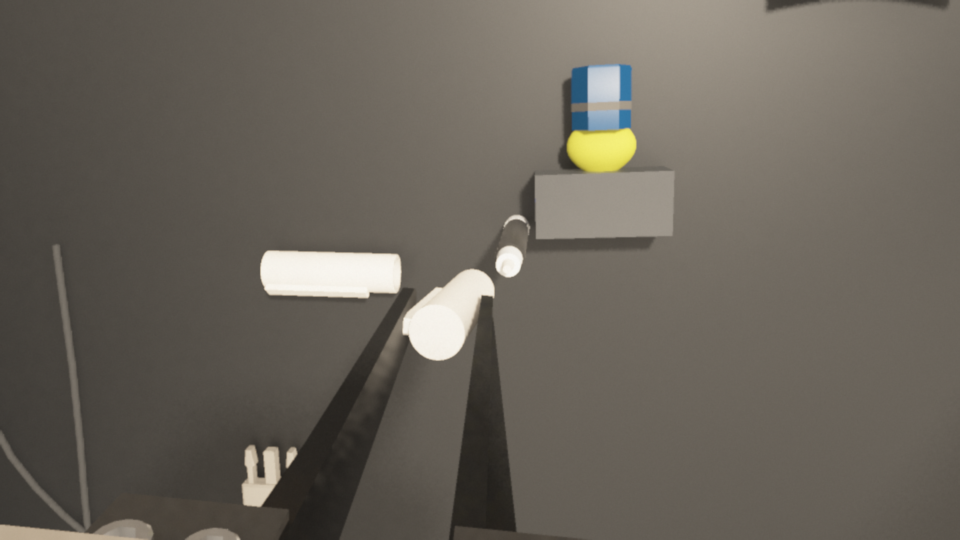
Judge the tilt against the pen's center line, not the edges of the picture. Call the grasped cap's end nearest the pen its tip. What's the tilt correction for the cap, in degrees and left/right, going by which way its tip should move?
4° left

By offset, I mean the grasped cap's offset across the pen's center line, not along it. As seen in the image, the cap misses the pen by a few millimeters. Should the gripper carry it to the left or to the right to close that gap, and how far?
To the right, 8.2 mm

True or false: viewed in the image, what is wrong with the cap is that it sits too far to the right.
False

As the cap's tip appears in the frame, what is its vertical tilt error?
Tip tilted down

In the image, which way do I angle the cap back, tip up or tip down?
Tip up

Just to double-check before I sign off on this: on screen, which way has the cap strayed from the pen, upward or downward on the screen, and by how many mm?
Downward, 0.8 mm

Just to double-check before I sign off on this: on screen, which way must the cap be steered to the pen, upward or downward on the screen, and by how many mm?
Upward, 0.8 mm
